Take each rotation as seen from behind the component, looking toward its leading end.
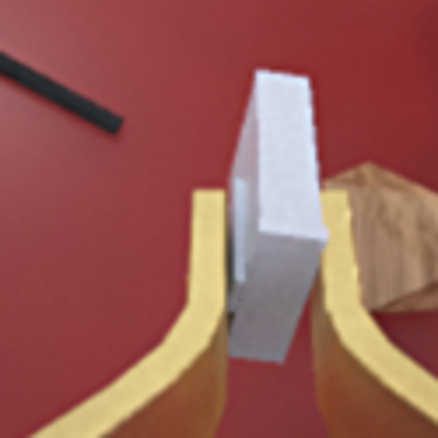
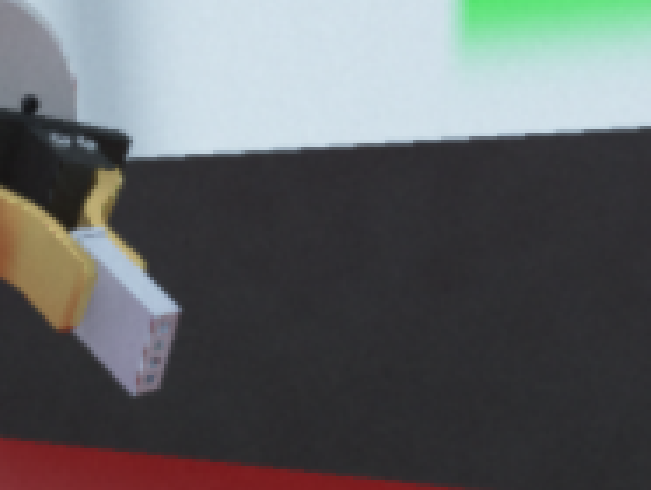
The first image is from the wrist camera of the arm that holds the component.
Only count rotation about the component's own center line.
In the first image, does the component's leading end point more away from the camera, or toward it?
away

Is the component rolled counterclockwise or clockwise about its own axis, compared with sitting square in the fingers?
clockwise

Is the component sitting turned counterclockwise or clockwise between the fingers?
clockwise
